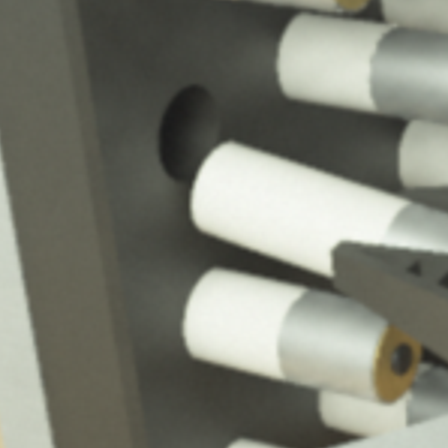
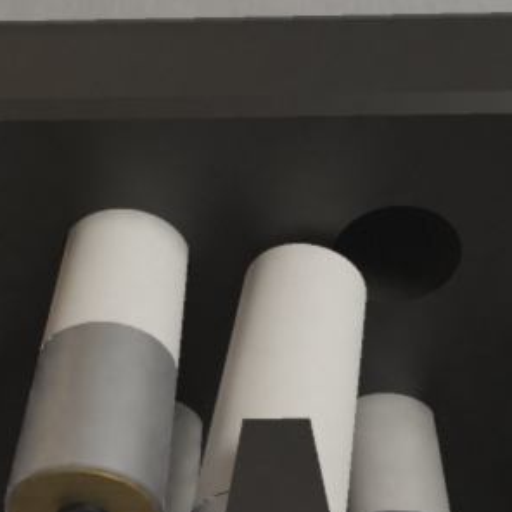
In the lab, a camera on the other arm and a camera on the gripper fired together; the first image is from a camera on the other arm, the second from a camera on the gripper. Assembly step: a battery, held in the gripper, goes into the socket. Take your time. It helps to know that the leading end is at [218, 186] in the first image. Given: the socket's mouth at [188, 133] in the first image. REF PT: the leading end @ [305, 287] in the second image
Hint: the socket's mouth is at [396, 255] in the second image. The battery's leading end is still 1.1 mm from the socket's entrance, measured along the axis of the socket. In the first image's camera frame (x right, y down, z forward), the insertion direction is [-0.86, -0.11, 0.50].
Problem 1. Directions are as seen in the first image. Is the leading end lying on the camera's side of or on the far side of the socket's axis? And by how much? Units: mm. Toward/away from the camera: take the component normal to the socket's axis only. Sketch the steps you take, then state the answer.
The first image: leading end at [218, 186], socket at [188, 133]
The second image: leading end at [305, 287], socket at [396, 255]
Let g be the gap along the axis, d the offset away from the first image's camera, and s the offset downward in the first image
s ≈ 7.1 mm
In the first image it looks 6.0 mm out along the axis: 0.8 g + 0.6 d - 0.01 s = 6.0
In the second image it looks -11.1 mm across the axis (right is positive): -0.66 d - 0.75 s = -11.1
Solving: g = 1.0 mm, d = 8.8 mm
=> far side, 8.8 mm
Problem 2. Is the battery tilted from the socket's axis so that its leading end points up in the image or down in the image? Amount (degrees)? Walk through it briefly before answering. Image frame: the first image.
Leading end at [218, 186]
20 mm back along its center line: [326, 224]
If it were straight, that would be at [324, 208]
The difference has a component of 15.5 px down in the image
At about 6.68 px/mm, that's 15.5 / 6.68 = 2.3 mm
Its tail end leans asin(2.3 / 20) = 7° that way, so its leading end points up in the image
=> up, 7°
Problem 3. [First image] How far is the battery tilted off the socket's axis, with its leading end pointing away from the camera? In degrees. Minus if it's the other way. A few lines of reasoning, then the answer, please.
Leading end at [218, 186]
20 mm back along its center line: [326, 224]
If it were straight, that would be at [324, 208]
The difference has a component of 6.6 px away from the camera
At about 3.56 px/mm, that's 6.6 / 3.56 = 1.9 mm
Its tail end leans asin(1.9 / 20) = 5° that way, so its leading end points towards the camera
=> -5
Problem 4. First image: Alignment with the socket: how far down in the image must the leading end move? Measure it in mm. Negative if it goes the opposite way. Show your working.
Leading end at [218, 186], socket at [188, 133]
Gap along the axis ≈ 1.1 mm
Pushed straight in, it lands at [212, 185]
Its miss has a component of 46.6 px down in the image
Scale that way ≈ 6.53 px/mm
Offset = 46.6 / 6.53 = 7.1 mm
=> -7.1
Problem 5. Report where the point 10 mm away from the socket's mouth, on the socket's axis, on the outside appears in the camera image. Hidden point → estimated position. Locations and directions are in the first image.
[241, 143]
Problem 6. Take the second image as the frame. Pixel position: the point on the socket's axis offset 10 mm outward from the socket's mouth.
[406, 317]
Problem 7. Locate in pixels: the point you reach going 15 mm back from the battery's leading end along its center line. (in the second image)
[289, 386]
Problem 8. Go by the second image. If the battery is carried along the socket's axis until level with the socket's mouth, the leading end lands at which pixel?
[305, 280]
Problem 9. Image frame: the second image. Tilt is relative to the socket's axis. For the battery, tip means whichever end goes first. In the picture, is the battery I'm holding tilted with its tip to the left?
No
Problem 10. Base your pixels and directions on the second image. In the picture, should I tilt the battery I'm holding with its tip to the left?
Yes
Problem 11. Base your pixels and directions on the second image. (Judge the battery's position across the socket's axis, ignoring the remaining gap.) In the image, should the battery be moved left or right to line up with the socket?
Right
